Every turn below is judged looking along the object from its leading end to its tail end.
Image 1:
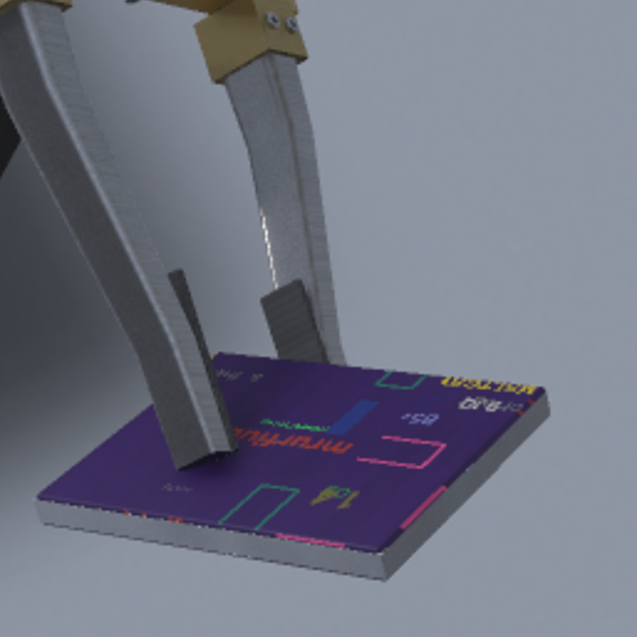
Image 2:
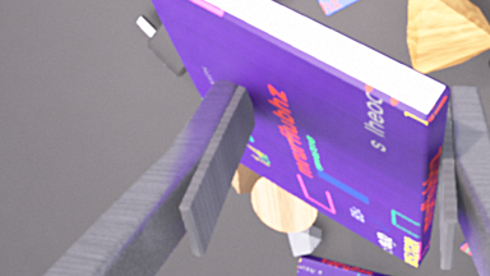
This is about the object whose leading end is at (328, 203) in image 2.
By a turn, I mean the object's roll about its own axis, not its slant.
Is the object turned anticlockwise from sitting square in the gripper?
Yes
